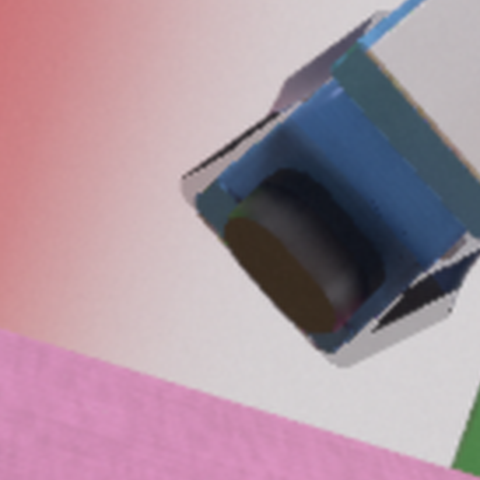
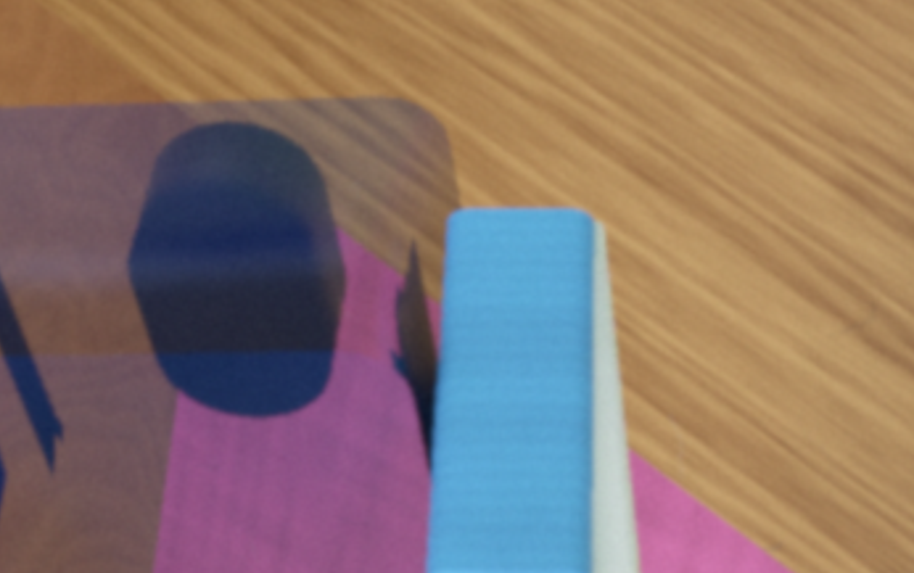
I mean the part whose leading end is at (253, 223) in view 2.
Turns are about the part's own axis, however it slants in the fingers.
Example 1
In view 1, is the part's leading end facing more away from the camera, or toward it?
Toward
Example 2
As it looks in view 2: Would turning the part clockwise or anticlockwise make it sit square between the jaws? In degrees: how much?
4.6 deg clockwise
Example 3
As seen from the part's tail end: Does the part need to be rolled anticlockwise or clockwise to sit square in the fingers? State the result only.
Clockwise
